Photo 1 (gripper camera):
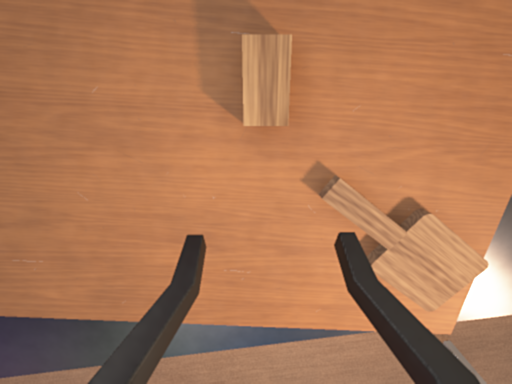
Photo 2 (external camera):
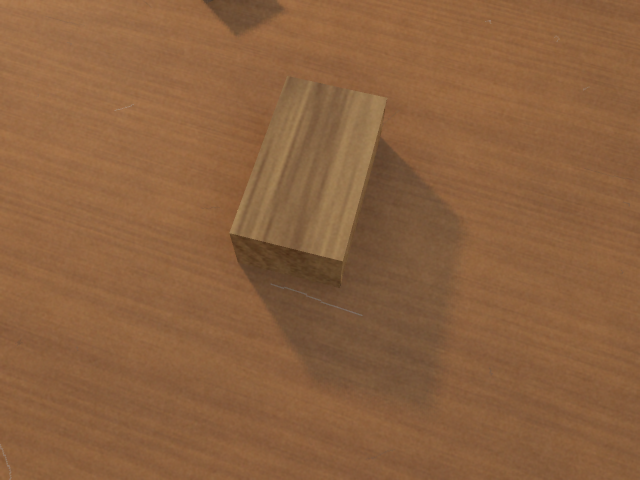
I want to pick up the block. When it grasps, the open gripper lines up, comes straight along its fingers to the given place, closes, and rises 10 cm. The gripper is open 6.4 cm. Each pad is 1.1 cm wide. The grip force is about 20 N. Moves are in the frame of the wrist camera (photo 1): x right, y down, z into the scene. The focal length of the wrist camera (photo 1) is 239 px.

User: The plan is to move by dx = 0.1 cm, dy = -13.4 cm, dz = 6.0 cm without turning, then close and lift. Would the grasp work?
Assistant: No.
